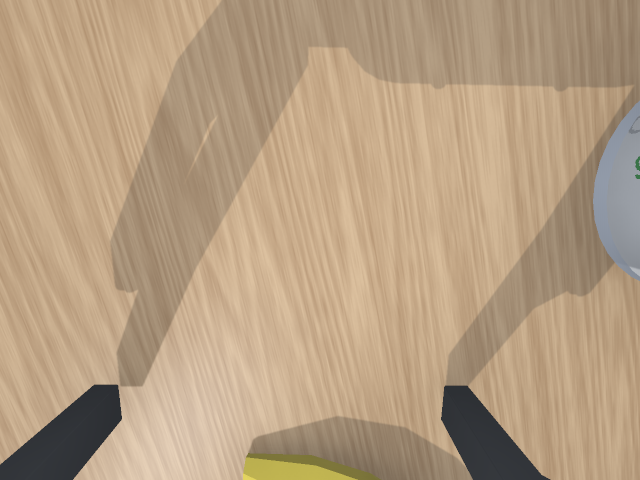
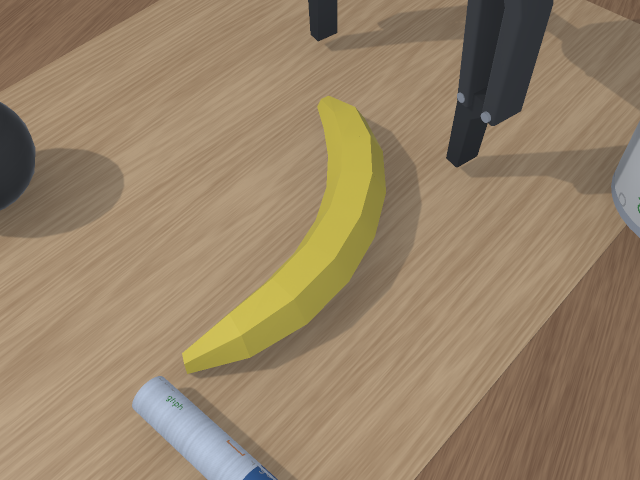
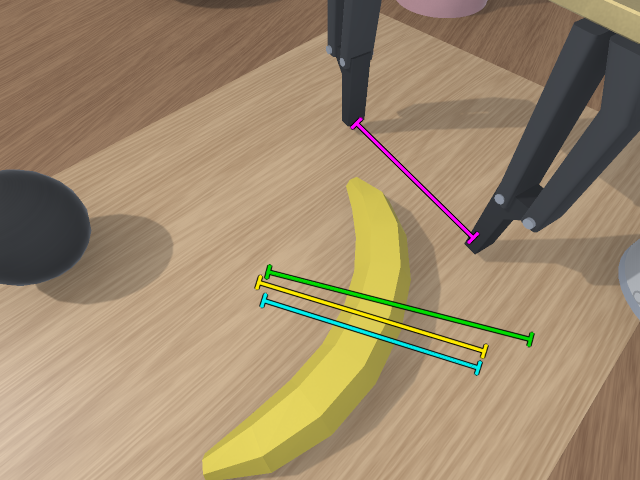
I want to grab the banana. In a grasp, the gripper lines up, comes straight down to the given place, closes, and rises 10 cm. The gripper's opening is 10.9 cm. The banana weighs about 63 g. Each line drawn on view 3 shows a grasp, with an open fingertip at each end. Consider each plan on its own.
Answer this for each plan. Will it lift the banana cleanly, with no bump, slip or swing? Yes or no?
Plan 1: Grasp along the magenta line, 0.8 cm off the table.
No
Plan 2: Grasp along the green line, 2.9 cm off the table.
No
